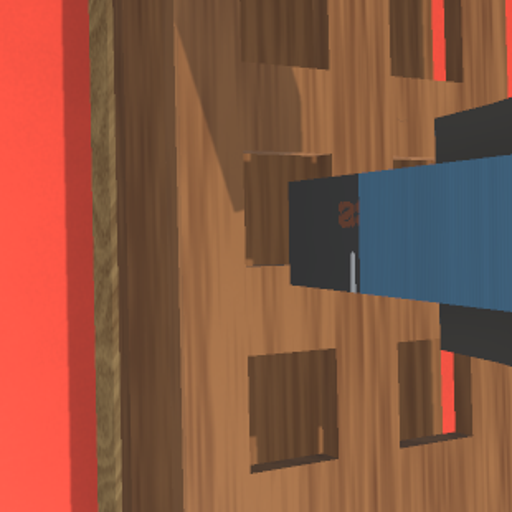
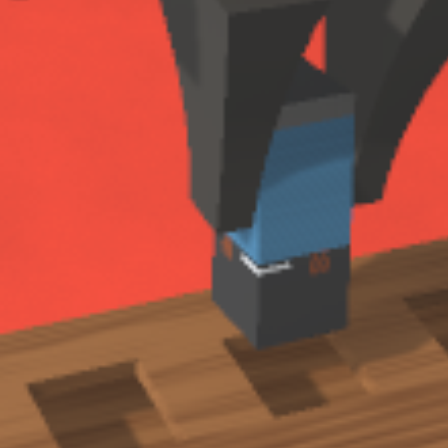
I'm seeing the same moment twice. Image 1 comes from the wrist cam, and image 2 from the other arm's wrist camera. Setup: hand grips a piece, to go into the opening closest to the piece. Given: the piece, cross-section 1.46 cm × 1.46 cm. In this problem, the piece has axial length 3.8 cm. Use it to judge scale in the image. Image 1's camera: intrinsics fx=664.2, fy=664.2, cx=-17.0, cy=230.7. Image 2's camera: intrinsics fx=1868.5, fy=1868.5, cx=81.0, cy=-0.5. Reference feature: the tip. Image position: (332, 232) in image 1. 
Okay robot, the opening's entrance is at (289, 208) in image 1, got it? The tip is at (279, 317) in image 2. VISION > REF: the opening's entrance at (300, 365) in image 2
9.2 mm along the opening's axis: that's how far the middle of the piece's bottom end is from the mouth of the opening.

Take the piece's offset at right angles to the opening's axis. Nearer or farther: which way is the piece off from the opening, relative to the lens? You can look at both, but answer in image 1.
Nearer
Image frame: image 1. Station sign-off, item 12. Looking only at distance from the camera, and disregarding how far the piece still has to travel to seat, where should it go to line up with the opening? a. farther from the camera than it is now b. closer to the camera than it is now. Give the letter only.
a
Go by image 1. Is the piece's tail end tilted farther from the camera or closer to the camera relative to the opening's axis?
Closer
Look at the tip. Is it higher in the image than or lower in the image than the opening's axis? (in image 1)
Lower
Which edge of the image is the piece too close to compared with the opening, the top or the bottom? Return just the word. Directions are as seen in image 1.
bottom
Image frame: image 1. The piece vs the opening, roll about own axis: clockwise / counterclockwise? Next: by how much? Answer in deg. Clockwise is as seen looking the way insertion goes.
0°
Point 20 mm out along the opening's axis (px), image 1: (409, 200)
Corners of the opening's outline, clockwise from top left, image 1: (243, 150), (331, 153), (334, 263), (245, 266)
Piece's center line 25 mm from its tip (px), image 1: (494, 232)
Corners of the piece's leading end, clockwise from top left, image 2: (216, 304), (298, 285), (343, 329), (258, 350)
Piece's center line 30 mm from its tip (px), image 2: (282, 131)
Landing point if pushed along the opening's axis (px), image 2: (272, 365)
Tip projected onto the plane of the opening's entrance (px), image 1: (283, 233)
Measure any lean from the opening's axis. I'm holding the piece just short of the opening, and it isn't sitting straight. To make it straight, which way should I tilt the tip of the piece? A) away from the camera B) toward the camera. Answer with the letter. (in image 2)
A
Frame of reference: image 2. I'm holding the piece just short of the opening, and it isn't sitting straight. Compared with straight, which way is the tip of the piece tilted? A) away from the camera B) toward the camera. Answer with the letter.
B
